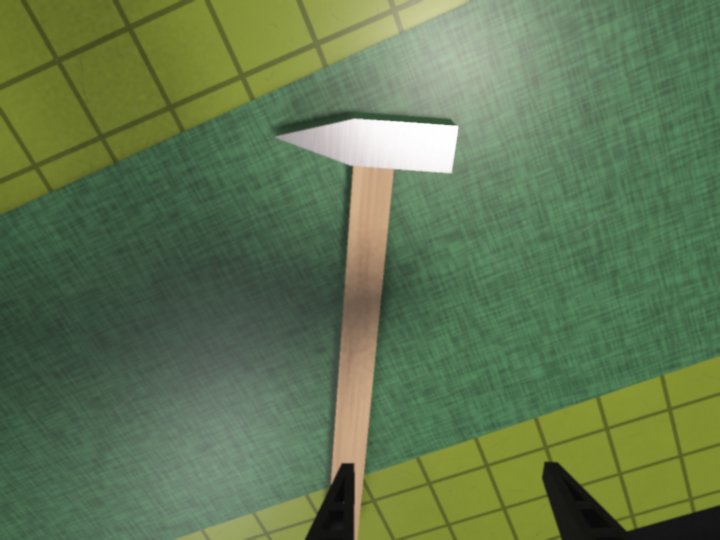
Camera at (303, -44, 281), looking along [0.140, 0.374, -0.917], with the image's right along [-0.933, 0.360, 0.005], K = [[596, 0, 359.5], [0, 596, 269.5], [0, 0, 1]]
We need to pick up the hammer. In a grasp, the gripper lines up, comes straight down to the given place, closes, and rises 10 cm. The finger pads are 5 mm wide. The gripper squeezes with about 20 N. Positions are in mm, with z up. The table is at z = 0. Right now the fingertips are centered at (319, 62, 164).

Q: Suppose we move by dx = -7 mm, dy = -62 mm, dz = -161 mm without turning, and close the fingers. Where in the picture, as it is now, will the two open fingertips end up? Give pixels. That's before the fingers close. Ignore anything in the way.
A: (321, 118) and (424, 118)

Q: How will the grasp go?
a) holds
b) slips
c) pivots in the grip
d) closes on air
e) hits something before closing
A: e

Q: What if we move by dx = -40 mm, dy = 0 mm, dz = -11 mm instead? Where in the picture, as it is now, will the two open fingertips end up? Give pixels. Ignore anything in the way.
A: (500, 396) and (683, 395)

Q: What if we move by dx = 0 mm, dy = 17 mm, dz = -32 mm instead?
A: (375, 438) and (527, 437)

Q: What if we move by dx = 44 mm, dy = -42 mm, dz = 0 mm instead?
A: (112, 392) and (313, 391)

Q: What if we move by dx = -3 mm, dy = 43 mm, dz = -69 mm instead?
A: (403, 421) and (526, 420)

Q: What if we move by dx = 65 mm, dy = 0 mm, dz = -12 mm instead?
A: (142, 505) and (308, 504)

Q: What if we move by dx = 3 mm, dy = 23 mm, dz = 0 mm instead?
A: (375, 539) and (552, 538)

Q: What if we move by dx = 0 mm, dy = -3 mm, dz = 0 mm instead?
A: (351, 463) and (540, 462)

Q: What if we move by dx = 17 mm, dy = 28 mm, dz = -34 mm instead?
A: (338, 473) and (483, 472)
